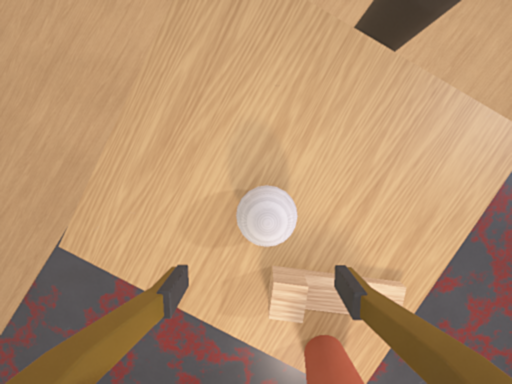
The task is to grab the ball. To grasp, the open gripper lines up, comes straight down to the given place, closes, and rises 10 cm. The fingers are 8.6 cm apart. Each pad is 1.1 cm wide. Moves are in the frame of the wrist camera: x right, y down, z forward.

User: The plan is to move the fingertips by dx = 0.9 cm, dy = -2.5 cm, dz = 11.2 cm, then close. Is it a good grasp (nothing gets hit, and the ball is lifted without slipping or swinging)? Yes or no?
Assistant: Yes

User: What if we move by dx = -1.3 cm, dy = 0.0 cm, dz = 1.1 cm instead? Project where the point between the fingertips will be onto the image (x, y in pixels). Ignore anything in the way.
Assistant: (240, 270)

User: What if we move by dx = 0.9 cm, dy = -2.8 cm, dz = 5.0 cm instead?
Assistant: (271, 220)

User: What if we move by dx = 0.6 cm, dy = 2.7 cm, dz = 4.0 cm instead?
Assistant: (268, 294)

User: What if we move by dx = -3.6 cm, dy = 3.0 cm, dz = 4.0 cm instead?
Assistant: (210, 300)
